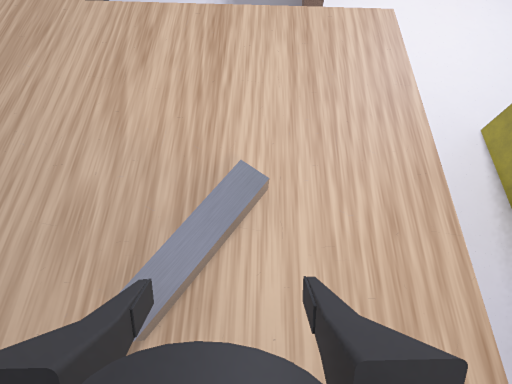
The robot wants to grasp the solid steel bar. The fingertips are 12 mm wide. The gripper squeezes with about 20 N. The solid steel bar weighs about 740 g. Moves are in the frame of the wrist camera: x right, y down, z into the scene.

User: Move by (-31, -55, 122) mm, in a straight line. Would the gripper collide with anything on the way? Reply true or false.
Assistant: true

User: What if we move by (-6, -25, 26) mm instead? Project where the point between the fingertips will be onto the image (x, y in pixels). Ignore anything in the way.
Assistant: (221, 224)

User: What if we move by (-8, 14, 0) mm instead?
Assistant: (210, 321)

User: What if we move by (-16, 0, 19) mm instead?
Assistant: (200, 276)
